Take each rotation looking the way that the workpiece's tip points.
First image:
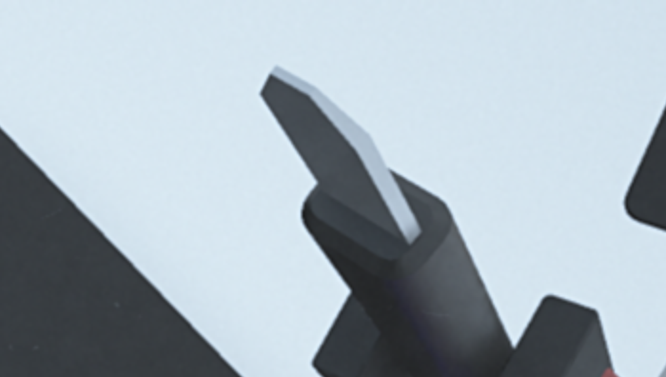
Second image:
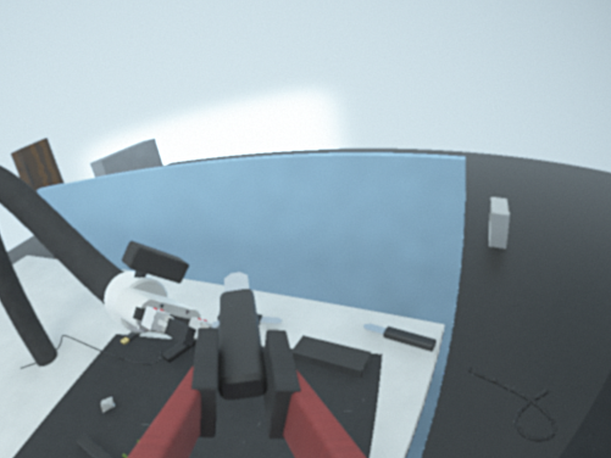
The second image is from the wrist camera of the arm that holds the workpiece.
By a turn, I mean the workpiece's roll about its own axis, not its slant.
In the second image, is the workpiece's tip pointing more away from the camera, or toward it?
Away
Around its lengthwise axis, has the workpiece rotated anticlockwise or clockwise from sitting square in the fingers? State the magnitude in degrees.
Anticlockwise, 12°
